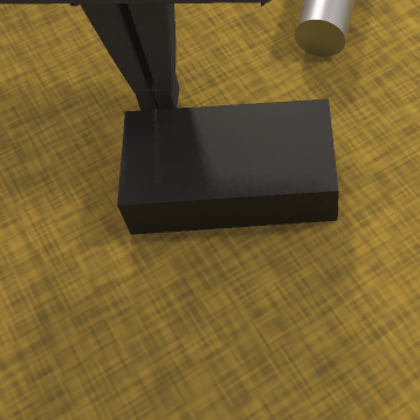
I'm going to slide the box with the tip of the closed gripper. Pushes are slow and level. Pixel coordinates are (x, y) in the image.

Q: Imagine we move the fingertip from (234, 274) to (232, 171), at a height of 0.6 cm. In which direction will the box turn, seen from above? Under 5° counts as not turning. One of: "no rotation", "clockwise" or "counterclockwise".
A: no rotation
